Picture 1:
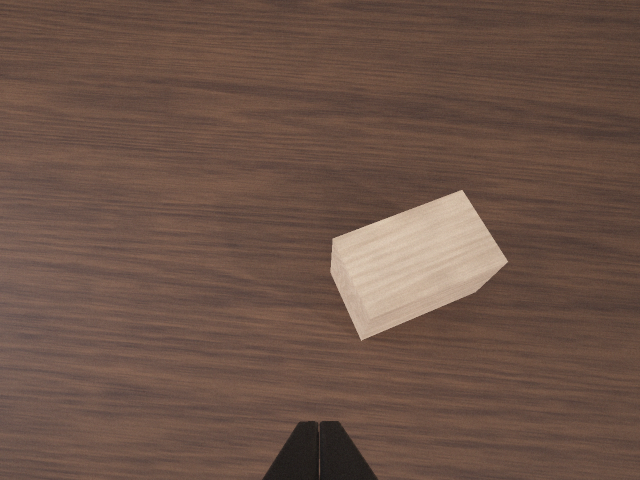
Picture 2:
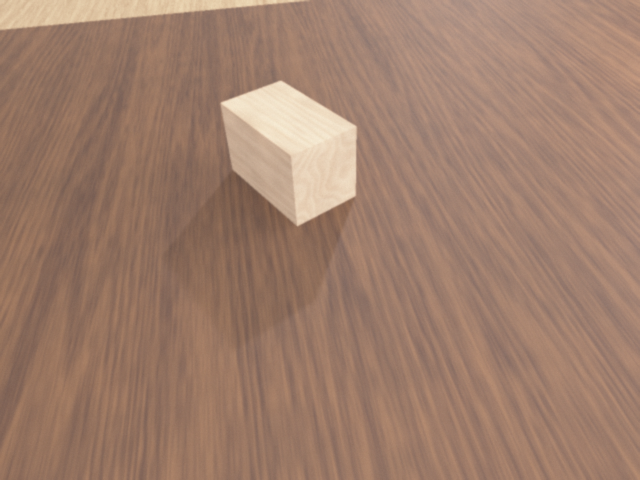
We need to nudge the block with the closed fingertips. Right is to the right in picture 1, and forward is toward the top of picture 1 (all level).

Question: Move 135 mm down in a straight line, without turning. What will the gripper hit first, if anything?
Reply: Nothing
